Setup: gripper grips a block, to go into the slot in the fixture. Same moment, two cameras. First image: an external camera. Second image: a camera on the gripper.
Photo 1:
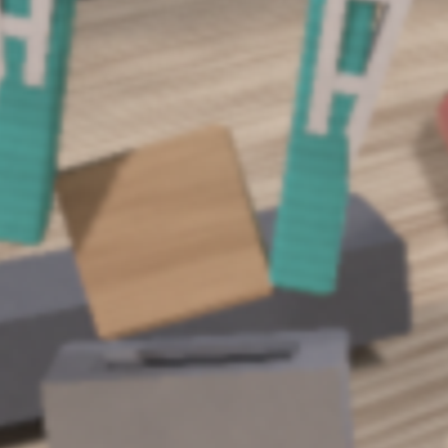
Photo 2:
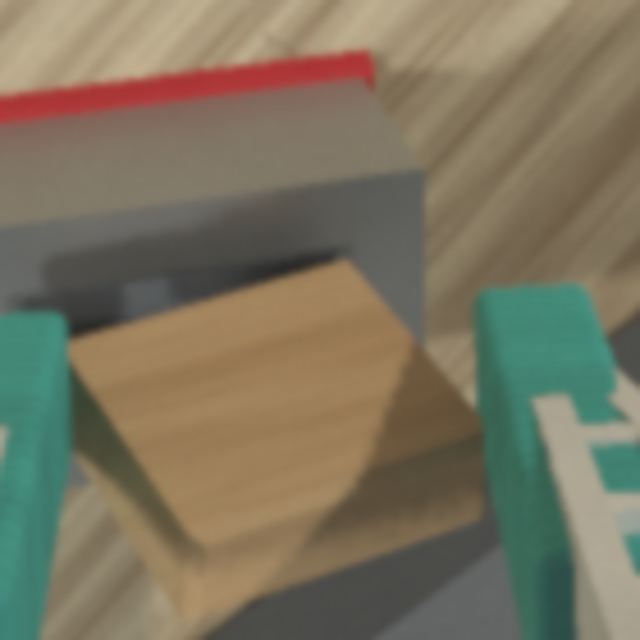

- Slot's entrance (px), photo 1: (197, 355)
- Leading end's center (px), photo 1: (192, 316)
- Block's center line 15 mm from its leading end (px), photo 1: (153, 193)
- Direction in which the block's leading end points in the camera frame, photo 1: [0.28, 0.95, 0.14]
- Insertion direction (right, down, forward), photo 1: [0.04, 0.95, 0.30]
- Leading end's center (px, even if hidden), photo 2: (200, 337)
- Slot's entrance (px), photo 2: (186, 336)
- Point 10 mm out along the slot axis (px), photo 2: (217, 410)
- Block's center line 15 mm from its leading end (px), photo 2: (304, 474)
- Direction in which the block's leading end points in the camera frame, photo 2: [-0.48, -0.39, 0.78]
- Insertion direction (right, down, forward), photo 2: [-0.28, -0.26, 0.93]
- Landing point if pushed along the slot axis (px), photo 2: (183, 299)
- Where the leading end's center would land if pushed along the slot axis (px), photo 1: (196, 361)
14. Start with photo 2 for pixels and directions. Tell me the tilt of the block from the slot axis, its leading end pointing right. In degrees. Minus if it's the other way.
-9
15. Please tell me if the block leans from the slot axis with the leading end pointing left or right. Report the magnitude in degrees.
9 deg left
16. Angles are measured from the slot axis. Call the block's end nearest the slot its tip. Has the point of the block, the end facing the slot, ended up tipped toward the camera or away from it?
Toward the camera
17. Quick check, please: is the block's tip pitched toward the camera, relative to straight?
Yes
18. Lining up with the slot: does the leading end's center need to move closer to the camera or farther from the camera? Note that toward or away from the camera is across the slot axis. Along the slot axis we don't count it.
Farther
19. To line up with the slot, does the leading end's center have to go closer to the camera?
No
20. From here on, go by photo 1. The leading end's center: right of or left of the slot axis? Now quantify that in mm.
0.2 mm left
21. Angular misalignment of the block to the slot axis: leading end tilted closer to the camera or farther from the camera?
Closer
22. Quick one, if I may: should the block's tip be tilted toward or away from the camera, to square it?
Away
